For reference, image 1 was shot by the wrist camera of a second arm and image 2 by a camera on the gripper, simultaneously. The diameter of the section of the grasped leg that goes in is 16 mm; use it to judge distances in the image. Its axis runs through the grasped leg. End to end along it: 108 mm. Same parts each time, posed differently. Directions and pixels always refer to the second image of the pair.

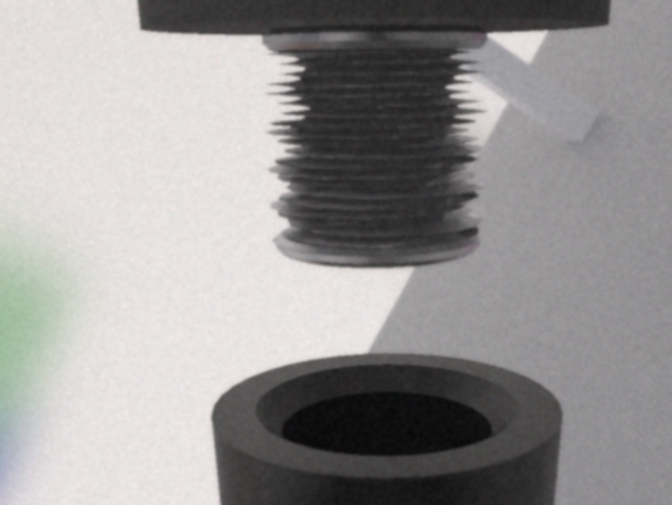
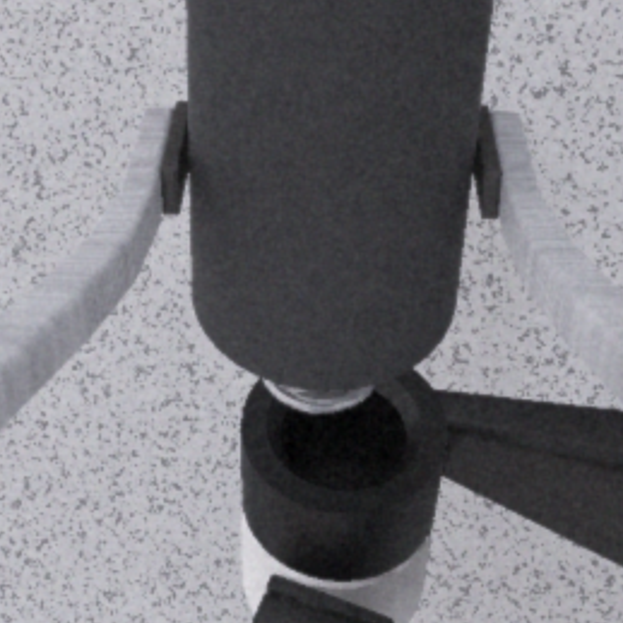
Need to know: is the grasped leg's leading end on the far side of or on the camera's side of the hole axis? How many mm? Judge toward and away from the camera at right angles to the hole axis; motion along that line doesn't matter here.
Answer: 0 mm
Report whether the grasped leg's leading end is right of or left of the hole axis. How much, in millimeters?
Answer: 4 mm left
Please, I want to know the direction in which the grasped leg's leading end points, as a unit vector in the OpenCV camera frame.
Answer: [-0.03, 0.75, 0.66]

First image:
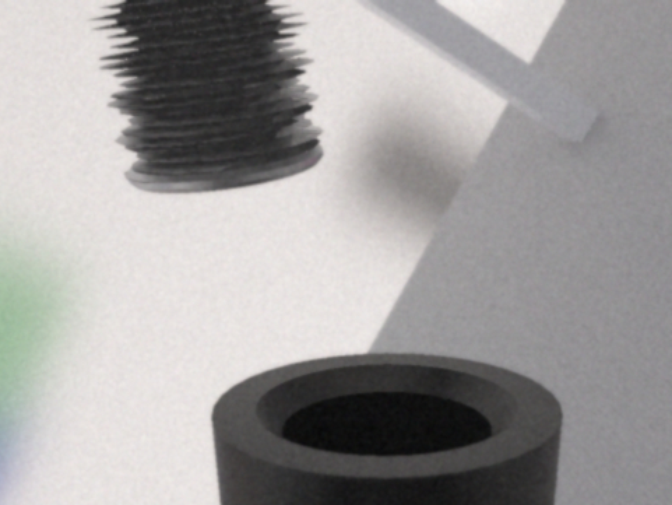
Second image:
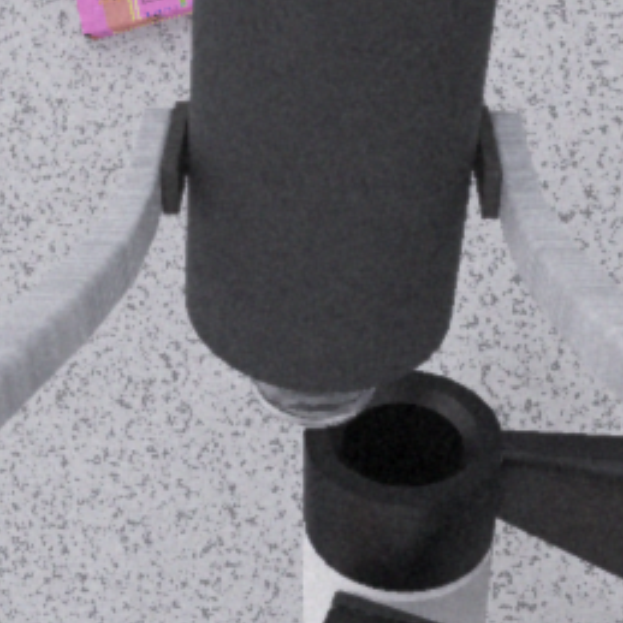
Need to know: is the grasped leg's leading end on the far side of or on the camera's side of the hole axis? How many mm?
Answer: 9 mm to the camera's side
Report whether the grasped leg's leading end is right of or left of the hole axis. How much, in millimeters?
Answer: 12 mm left
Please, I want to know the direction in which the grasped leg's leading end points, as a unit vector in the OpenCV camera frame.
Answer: [-0.06, 0.80, 0.59]
